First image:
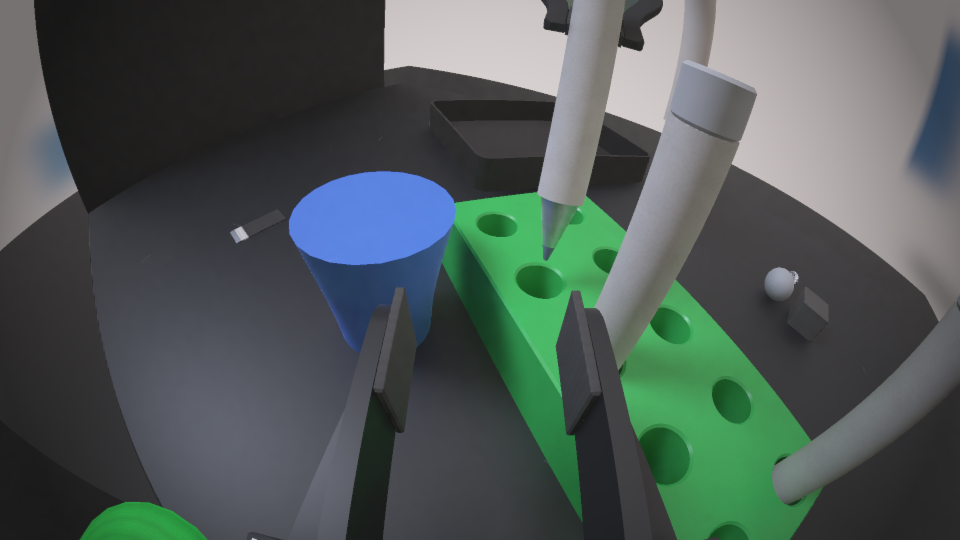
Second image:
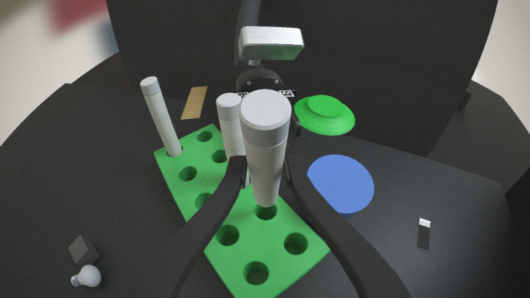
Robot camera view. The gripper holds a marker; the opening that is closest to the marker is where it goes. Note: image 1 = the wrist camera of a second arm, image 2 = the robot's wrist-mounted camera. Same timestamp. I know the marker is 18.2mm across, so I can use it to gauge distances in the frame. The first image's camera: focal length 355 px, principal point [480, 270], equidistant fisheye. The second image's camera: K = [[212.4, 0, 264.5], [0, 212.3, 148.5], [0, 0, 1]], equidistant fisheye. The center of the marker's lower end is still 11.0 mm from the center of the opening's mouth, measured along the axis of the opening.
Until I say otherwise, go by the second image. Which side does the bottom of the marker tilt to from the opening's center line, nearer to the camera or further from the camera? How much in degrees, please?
Further, 14.7 deg
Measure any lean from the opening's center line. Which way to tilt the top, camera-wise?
Away from the camera.
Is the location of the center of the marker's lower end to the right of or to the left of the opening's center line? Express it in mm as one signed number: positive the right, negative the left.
0.2
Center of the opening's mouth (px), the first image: [540, 279]
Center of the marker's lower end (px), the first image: [545, 259]
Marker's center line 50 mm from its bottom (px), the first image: [574, 137]
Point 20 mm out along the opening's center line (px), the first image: [550, 242]
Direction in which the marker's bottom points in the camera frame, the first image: [-0.15, 0.88, 0.45]
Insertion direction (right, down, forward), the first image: [-0.09, 0.74, 0.66]
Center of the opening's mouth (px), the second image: [265, 209]
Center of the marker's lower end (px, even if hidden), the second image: [265, 204]
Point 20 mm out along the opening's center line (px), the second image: [265, 199]
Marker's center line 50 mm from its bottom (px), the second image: [265, 186]
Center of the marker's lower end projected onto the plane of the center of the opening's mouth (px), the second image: [265, 209]
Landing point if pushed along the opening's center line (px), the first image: [540, 279]
